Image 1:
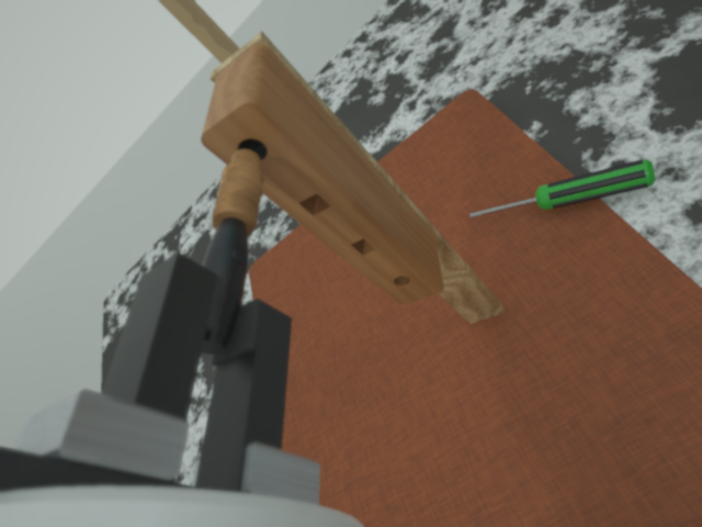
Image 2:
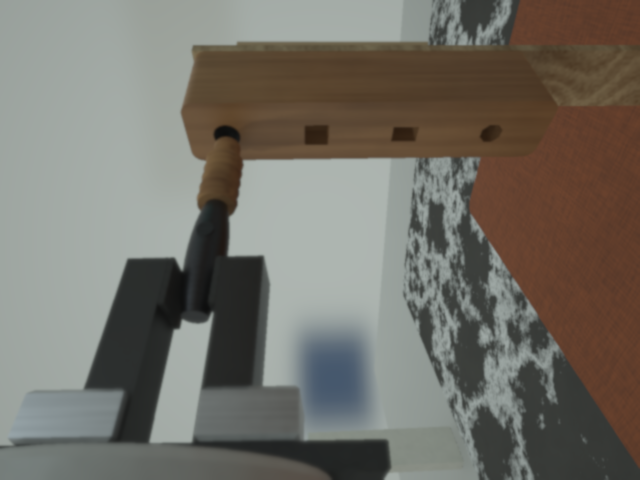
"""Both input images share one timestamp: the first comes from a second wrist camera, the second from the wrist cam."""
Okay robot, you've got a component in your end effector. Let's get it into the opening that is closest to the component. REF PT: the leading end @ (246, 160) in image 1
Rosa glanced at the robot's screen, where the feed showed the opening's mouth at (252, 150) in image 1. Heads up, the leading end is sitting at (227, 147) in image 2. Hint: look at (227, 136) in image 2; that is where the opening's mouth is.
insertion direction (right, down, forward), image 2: [-0.05, -0.79, 0.61]
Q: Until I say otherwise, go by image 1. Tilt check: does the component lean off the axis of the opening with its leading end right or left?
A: right
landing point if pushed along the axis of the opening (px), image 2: (228, 141)
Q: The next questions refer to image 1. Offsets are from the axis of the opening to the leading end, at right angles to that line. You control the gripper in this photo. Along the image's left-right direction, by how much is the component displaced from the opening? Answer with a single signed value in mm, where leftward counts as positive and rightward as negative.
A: +1.5 mm
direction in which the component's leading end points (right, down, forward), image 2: [-0.01, -0.79, 0.62]
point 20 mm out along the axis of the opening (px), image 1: (246, 190)
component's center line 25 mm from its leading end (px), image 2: (219, 193)
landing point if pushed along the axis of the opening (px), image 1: (247, 154)
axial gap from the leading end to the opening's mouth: 0.32 cm
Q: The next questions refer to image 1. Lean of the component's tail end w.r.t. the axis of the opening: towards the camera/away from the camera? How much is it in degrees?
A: 1° towards
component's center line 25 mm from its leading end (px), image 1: (236, 210)
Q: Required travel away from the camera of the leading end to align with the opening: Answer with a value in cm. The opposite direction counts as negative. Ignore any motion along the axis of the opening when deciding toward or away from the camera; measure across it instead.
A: -0.23
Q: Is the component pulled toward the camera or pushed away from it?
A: pushed
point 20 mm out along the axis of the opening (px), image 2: (222, 171)
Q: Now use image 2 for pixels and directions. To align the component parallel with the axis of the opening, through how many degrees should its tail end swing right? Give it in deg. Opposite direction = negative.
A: 2
